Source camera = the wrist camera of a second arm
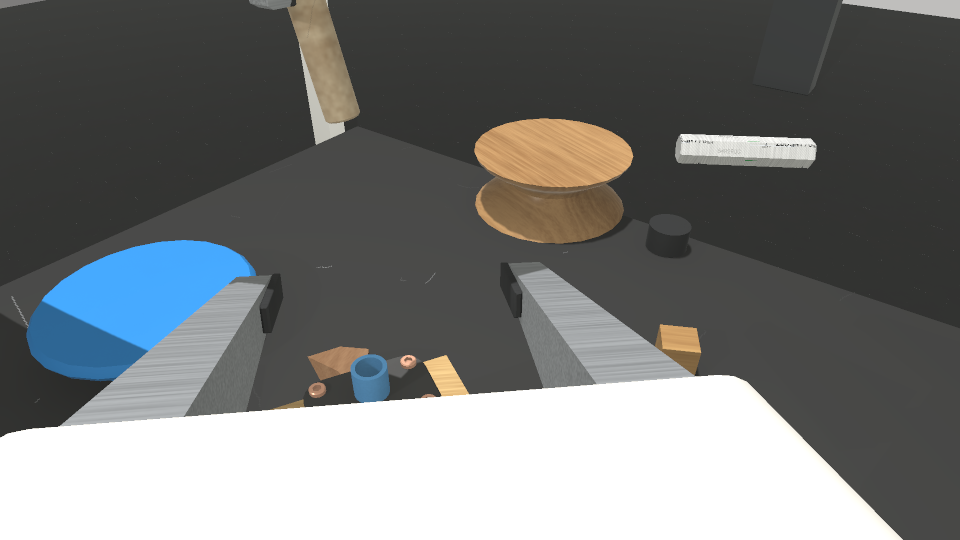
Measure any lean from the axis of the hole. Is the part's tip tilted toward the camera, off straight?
Yes.
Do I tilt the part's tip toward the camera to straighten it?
No.
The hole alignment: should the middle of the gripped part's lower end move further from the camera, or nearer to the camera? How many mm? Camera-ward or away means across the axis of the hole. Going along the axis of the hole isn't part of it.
2 mm further
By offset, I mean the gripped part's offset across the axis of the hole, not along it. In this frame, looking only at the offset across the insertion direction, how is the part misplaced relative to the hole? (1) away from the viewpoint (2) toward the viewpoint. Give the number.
2
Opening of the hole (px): (368, 367)
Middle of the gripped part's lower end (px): (343, 118)
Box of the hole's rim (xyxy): [354, 357, 382, 377]
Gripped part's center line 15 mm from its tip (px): (323, 56)
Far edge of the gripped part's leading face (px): (343, 114)
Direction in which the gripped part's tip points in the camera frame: [0.21, 0.86, 0.47]
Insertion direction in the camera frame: [0.00, 0.81, 0.59]
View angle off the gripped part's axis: 78 degrees
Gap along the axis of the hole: 88 mm
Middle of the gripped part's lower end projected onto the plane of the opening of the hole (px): (377, 370)
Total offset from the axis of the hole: 4 mm
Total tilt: 14 degrees
